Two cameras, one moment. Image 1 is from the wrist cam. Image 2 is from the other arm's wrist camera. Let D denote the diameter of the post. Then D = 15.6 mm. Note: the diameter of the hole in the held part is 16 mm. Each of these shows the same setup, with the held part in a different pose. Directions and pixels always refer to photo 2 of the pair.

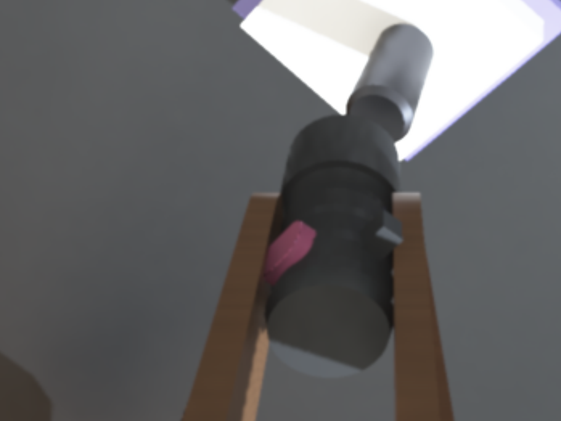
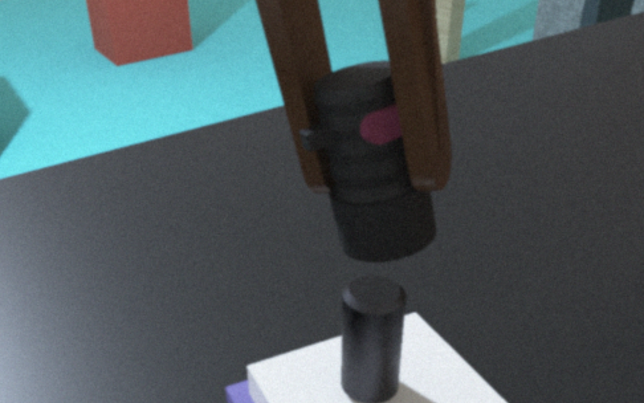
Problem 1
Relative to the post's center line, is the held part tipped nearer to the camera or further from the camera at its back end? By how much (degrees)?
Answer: 3 degrees further
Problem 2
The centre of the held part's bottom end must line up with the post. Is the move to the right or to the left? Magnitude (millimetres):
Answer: 2.4 mm left
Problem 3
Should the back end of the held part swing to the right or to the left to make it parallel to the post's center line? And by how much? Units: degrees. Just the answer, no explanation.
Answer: 13 degrees right
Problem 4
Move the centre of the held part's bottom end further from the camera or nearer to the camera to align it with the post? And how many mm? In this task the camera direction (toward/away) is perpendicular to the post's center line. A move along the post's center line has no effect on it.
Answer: 1.5 mm further
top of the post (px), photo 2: (374, 289)
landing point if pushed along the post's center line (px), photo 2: (384, 294)

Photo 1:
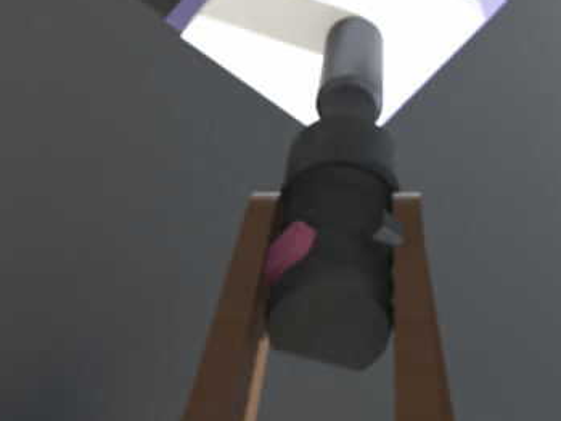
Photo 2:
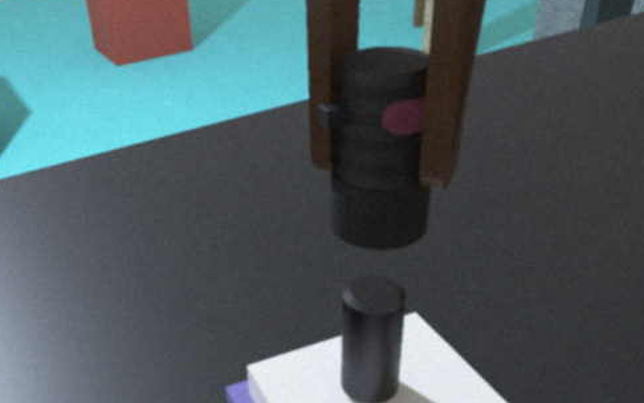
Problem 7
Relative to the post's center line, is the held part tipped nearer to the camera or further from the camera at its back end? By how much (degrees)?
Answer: 0 degrees
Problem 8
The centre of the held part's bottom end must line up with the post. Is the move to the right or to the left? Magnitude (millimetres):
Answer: 0.0 mm
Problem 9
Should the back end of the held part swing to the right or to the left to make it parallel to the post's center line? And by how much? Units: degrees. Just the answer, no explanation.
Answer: 0 degrees
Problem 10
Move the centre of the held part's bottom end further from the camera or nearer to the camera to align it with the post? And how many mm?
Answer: 0.0 mm
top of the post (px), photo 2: (374, 289)
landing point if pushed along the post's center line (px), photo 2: (374, 289)

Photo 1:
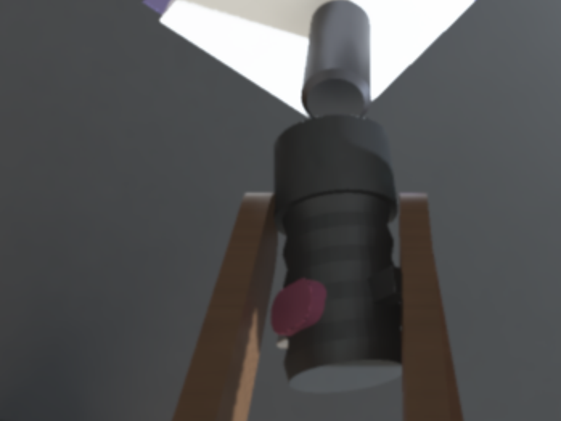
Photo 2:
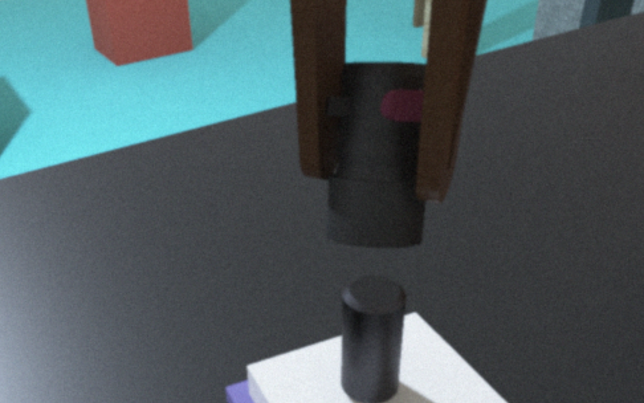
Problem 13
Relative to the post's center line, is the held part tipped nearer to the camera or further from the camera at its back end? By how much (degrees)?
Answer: 21 degrees further
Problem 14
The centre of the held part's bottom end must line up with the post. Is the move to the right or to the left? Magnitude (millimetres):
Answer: 0.9 mm right
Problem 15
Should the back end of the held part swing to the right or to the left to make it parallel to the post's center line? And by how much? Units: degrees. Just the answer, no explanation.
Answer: 1 degree left
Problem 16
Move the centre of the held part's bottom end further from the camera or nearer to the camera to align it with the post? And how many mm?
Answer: 2.9 mm further
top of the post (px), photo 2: (374, 289)
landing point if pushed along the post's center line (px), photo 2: (370, 296)

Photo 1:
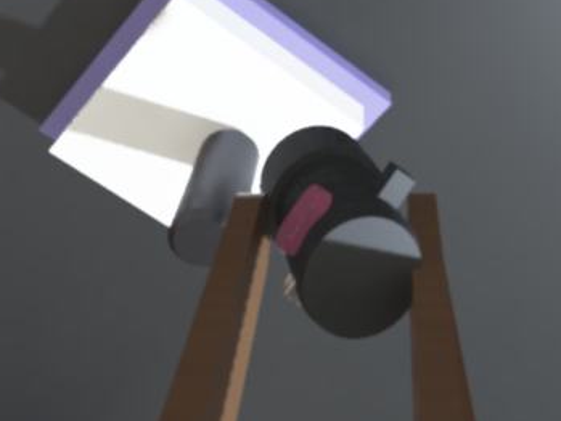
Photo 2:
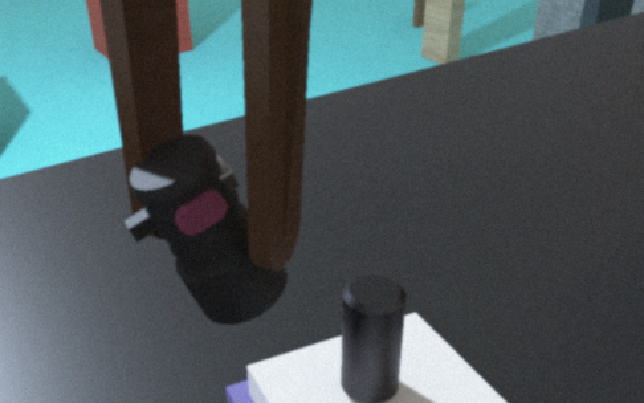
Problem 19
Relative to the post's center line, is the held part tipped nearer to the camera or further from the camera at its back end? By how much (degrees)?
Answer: 8 degrees nearer
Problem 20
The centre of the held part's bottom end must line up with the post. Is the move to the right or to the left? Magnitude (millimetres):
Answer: 31.3 mm right
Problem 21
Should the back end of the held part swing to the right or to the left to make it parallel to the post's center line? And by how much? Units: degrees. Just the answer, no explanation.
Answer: 19 degrees right
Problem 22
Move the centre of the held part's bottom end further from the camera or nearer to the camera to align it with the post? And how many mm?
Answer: 8.6 mm further
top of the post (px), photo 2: (374, 289)
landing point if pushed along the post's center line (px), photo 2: (246, 311)

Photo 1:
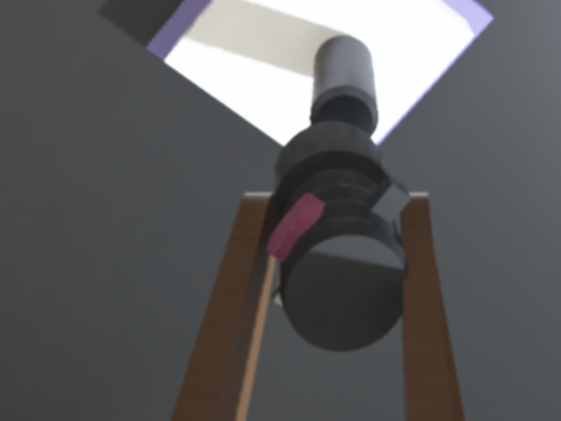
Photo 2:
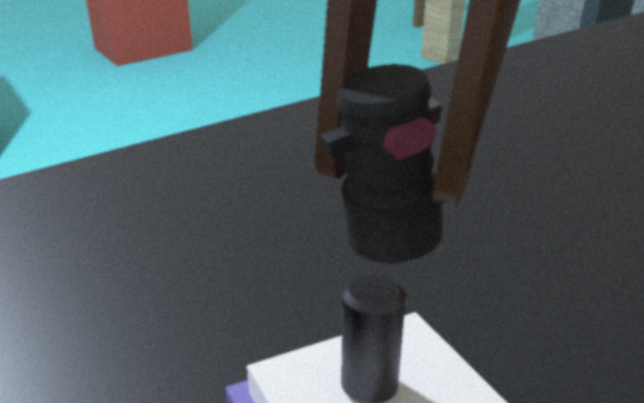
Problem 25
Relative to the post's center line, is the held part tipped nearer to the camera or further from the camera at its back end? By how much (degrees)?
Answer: 6 degrees nearer
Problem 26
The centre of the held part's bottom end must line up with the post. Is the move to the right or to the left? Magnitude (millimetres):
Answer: 3.9 mm left
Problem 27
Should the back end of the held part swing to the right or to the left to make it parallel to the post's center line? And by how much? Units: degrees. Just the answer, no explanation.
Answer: 7 degrees right
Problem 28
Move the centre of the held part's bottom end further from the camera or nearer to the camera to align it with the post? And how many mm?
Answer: 2.5 mm nearer
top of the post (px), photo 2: (374, 289)
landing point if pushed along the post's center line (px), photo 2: (390, 285)

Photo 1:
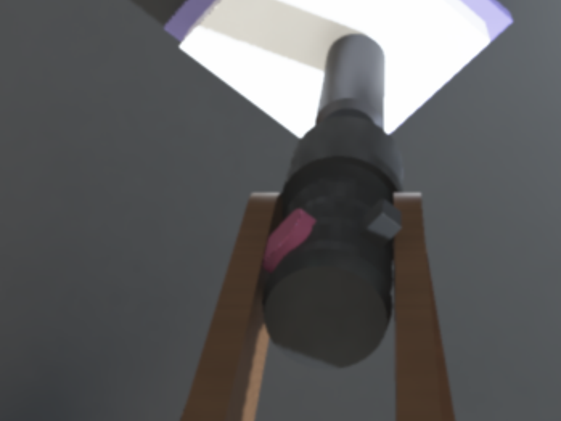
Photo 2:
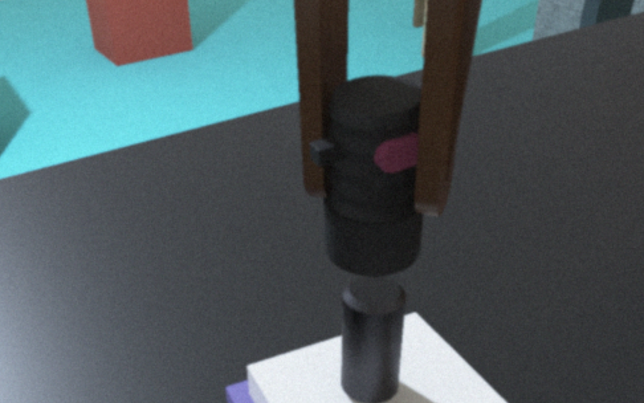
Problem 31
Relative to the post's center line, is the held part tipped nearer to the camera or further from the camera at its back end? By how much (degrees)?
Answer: 6 degrees nearer
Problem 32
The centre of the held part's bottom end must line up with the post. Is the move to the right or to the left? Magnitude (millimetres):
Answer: 1.1 mm right
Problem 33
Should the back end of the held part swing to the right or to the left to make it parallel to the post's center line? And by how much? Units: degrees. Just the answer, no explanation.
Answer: 1 degree right
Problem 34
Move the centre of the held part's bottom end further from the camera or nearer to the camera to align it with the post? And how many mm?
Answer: 1.8 mm further
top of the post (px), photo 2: (374, 289)
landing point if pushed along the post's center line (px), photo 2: (369, 293)
